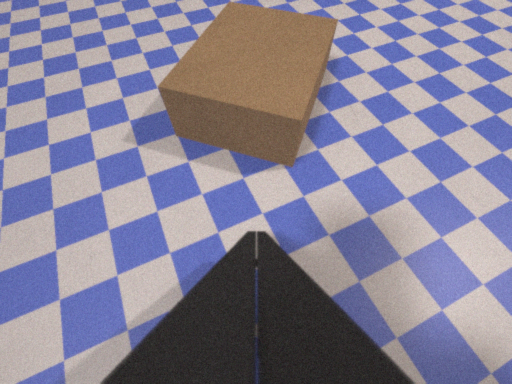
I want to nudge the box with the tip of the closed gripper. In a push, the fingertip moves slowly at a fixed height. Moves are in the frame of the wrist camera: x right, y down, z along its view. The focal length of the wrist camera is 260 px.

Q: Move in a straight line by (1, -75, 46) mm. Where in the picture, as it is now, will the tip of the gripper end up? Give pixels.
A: (257, 108)

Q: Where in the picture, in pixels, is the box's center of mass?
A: (258, 77)

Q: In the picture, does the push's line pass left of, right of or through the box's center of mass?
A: Through it

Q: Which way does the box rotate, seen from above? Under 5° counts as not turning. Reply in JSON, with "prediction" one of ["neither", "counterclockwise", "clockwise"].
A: {"prediction": "neither"}

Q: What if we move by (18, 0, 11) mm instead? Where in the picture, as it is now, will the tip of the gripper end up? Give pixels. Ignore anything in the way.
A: (293, 239)

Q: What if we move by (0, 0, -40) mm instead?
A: (256, 271)
